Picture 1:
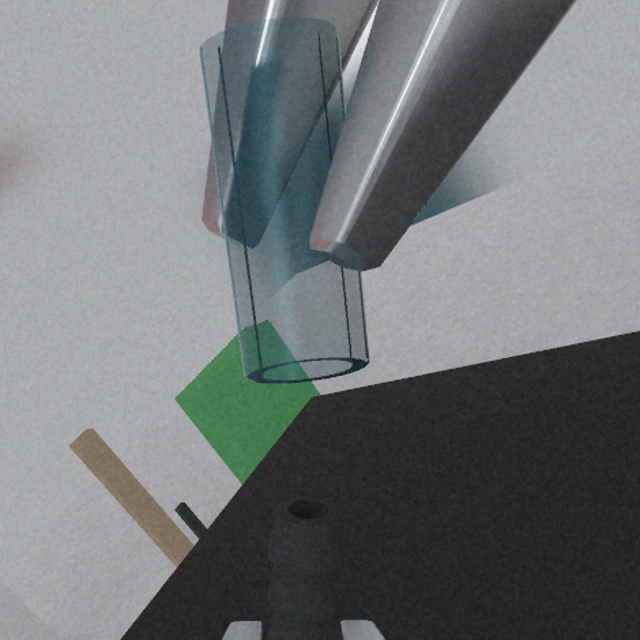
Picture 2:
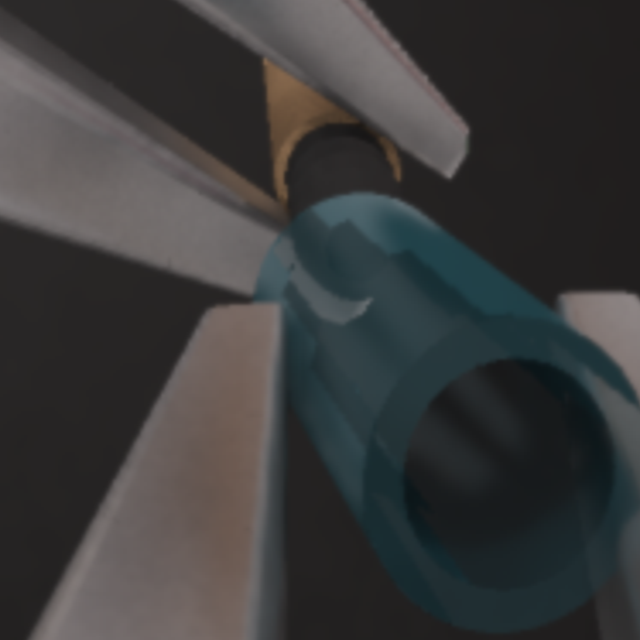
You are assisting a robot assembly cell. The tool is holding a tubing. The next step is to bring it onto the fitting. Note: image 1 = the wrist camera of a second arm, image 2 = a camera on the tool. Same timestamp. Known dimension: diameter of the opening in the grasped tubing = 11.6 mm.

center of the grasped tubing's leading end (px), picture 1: (306, 369)
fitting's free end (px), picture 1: (308, 509)
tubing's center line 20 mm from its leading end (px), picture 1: (287, 205)
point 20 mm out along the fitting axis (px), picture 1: (310, 370)
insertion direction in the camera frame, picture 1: [0.00, 0.96, 0.30]
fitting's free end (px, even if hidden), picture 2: (357, 250)
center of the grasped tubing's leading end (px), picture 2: (357, 301)
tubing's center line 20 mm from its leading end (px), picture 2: (424, 376)
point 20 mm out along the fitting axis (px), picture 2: (376, 322)
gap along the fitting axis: 2.07 cm
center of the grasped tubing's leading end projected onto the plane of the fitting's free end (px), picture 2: (340, 229)
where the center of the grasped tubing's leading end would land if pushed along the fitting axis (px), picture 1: (304, 517)

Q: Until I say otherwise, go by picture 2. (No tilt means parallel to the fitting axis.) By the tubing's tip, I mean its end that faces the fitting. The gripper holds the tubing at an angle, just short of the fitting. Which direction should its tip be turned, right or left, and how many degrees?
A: Right, 9 degrees

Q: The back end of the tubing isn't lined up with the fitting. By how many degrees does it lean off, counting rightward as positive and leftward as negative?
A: +9°

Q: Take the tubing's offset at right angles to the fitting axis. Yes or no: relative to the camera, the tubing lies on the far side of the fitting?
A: No

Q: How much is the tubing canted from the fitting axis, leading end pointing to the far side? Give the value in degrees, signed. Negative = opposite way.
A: 1

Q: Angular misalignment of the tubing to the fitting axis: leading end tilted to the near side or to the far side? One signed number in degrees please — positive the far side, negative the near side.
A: 1

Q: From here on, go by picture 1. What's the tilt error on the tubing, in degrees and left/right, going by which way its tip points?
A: 8° right

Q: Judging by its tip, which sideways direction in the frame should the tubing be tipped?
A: Left
